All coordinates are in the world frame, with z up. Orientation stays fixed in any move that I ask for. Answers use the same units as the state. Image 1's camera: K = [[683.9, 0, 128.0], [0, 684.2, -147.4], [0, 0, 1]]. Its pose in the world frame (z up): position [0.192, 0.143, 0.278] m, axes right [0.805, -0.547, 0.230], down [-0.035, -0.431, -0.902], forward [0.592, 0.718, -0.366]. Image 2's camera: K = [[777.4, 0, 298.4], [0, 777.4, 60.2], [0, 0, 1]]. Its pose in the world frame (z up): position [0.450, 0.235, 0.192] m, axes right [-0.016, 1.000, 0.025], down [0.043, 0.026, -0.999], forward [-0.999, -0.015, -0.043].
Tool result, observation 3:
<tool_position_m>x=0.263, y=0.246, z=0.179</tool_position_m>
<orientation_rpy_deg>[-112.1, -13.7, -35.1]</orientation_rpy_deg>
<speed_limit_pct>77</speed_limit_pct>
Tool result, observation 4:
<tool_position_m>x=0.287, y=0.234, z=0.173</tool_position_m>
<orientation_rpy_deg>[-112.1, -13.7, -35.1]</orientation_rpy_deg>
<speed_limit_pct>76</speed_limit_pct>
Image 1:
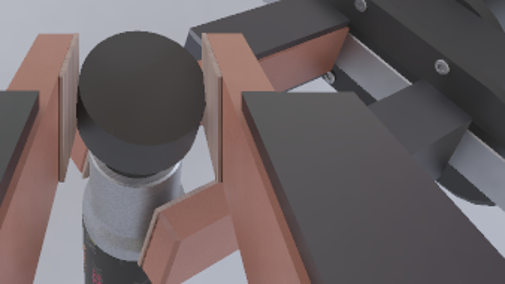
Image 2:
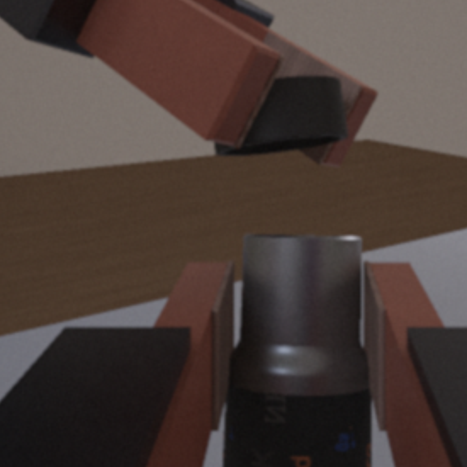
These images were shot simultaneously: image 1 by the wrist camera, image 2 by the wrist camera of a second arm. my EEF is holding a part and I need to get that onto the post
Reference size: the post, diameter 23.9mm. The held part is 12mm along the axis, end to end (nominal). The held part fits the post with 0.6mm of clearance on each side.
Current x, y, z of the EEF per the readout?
x=0.287, y=0.234, z=0.173
